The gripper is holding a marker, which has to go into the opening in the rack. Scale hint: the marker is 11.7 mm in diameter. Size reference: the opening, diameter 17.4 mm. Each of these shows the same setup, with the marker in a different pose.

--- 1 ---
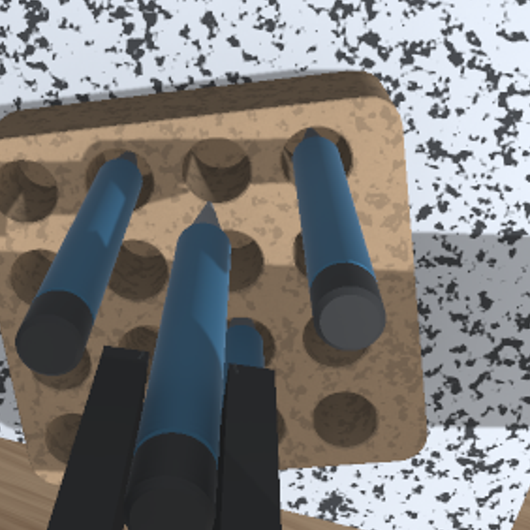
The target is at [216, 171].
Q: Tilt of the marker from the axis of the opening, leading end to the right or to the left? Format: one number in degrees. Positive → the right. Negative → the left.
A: 0

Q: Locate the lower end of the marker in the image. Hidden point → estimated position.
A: [209, 203]

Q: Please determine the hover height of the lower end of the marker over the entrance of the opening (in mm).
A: 9

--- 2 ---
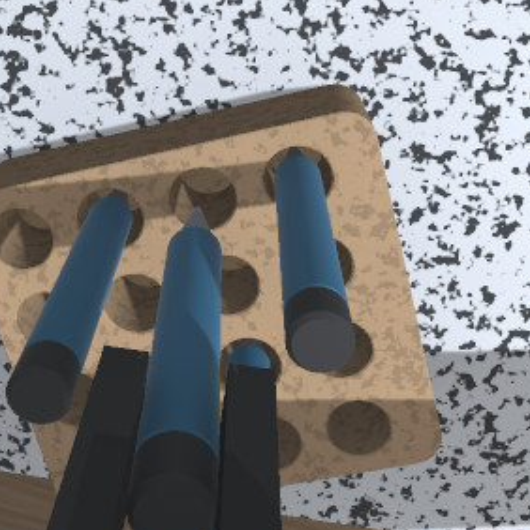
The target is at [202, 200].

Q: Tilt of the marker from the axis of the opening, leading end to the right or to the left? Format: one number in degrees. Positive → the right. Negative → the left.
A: -2

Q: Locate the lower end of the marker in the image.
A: [198, 208]

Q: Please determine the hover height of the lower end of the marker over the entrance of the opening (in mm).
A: 12

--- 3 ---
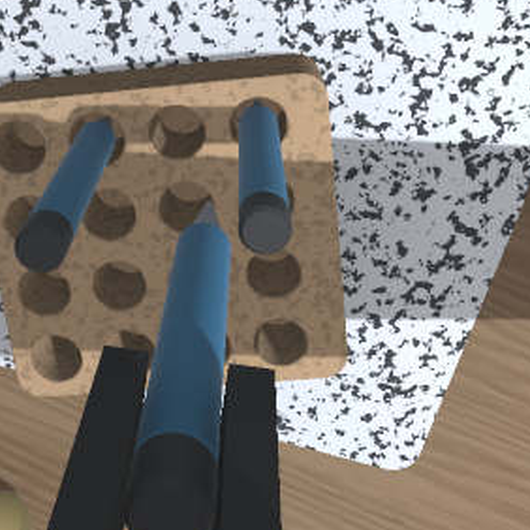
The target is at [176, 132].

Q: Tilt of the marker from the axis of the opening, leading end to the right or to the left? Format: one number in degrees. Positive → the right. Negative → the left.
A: 1

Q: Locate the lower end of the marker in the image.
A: [209, 203]

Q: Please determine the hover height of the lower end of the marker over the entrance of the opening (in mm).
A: 55

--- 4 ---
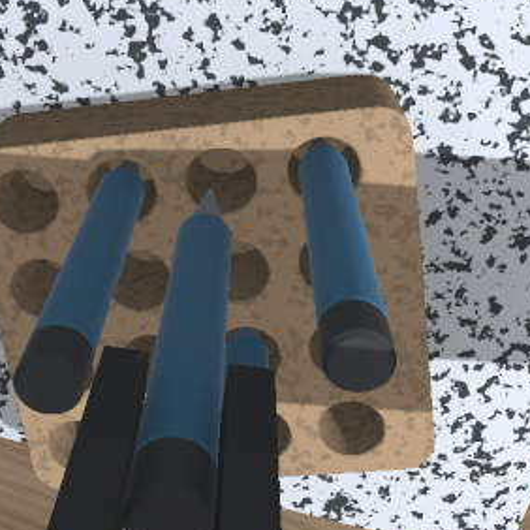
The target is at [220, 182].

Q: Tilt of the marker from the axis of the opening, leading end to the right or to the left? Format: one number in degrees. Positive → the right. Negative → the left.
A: 0

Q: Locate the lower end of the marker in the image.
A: [210, 190]

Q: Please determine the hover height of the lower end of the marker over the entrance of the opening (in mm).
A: 3

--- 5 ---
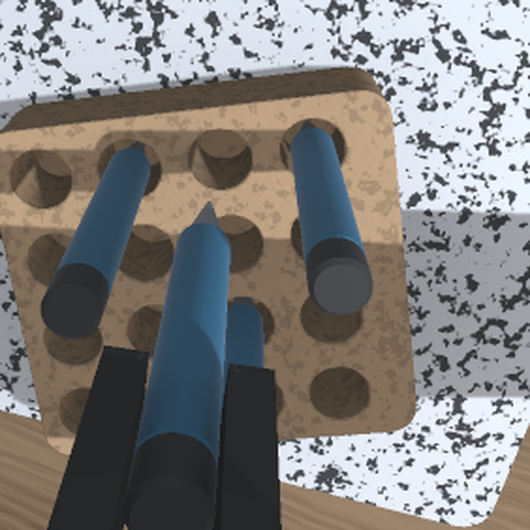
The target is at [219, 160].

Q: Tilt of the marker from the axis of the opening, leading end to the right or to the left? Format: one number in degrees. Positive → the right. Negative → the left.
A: 0

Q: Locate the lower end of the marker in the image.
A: [209, 203]

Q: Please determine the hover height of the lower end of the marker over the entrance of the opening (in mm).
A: 25

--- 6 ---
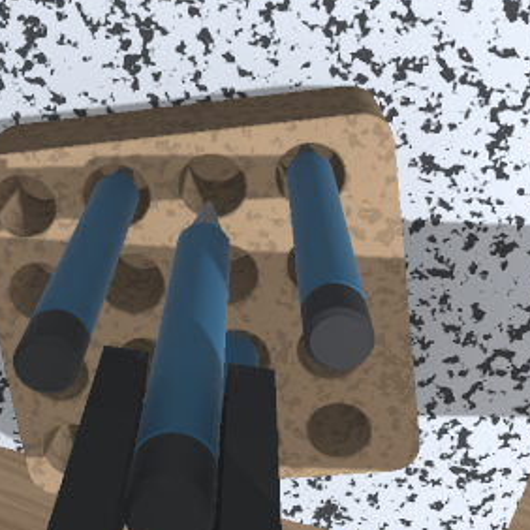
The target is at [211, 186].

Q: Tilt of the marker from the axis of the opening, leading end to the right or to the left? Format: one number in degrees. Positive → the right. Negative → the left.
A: 0

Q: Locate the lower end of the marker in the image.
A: [209, 203]

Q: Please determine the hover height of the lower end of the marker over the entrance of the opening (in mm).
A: 11

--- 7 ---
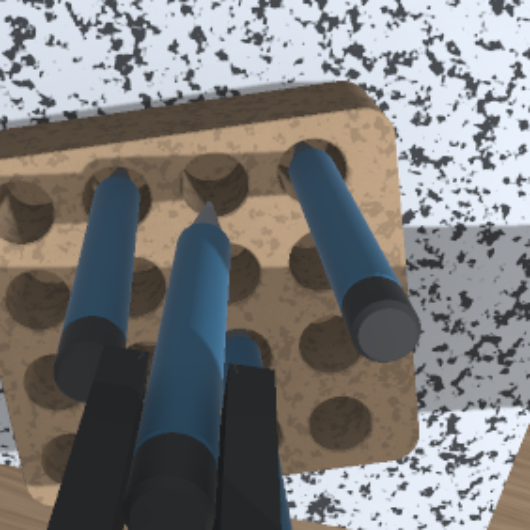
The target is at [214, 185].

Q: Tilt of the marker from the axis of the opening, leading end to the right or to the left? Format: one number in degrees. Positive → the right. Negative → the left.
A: 5

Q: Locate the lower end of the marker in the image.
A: [209, 203]

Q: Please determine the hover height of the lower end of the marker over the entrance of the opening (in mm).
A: 9

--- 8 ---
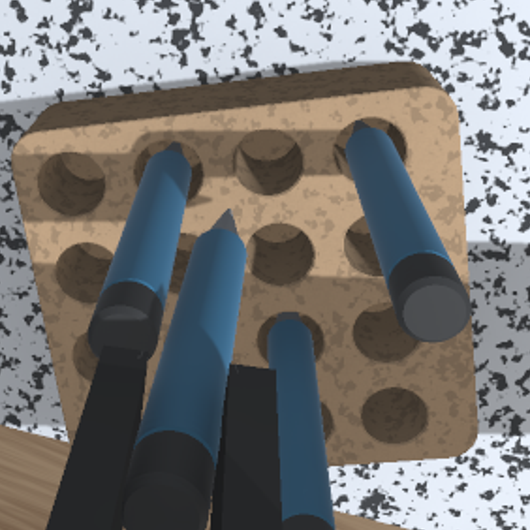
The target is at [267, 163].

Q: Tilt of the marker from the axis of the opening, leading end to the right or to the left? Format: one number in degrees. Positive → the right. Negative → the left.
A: 3

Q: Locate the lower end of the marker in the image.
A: [229, 210]

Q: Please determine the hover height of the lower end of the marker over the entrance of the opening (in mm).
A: 7
